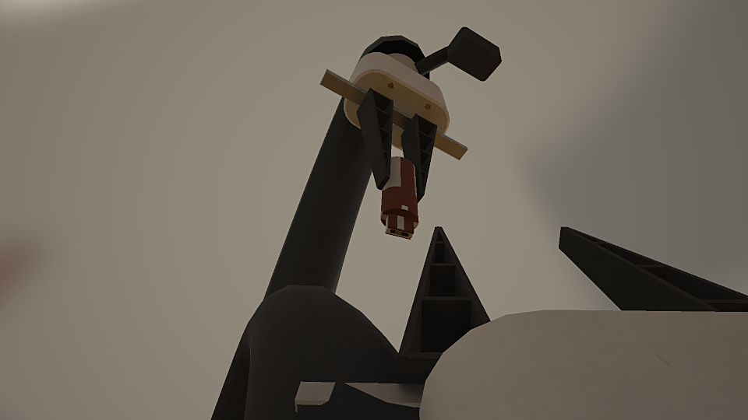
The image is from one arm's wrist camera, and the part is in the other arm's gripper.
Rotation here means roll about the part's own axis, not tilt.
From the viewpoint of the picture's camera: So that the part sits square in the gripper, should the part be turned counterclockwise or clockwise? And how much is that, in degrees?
clockwise, 14°

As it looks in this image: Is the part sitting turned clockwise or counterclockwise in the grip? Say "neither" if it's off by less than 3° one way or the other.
counterclockwise

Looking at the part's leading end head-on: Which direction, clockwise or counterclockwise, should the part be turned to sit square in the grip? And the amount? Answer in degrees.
clockwise, 14°

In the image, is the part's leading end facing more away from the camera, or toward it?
toward
